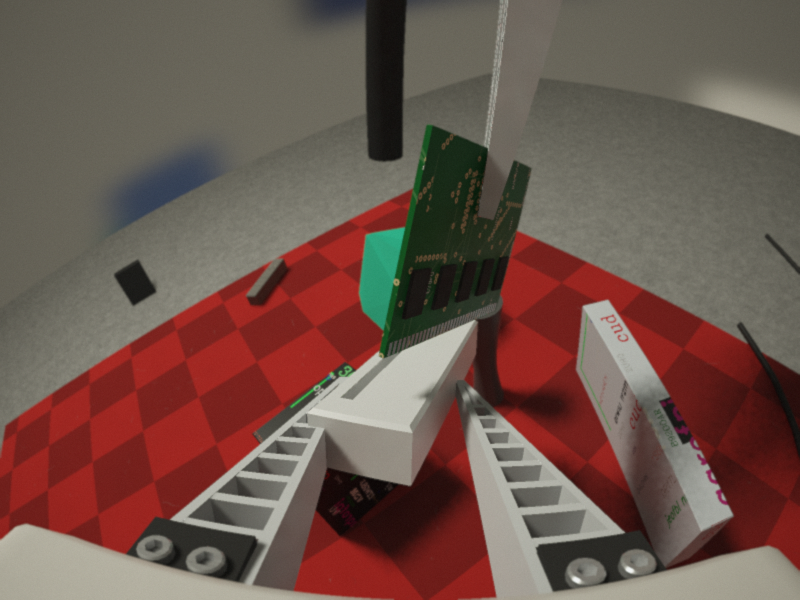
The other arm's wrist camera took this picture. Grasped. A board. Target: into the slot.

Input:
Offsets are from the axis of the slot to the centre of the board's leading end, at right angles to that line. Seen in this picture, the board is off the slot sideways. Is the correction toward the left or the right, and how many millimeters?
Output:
Toward the left, 17.9 mm

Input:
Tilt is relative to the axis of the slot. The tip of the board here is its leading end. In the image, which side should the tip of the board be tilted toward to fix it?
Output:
Right

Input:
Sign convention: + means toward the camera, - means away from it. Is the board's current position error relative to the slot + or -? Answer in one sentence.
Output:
The error is +.

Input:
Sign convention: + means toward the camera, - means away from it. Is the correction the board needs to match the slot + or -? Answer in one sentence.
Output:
The correction is -.

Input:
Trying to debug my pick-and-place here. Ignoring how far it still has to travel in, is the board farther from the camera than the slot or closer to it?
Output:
Closer

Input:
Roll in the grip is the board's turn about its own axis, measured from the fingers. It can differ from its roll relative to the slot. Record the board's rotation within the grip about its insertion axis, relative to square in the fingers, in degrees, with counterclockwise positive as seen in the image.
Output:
-27.1°

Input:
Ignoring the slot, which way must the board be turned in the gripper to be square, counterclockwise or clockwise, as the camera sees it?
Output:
It must be turned counterclockwise in the gripper.

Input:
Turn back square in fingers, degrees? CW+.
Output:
-27.1°

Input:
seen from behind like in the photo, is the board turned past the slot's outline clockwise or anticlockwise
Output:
clockwise

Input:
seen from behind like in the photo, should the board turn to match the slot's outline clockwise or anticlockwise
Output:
anticlockwise

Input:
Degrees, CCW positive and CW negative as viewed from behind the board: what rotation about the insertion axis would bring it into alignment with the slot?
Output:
16.4°

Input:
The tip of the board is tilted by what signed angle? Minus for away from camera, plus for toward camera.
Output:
-4.7°
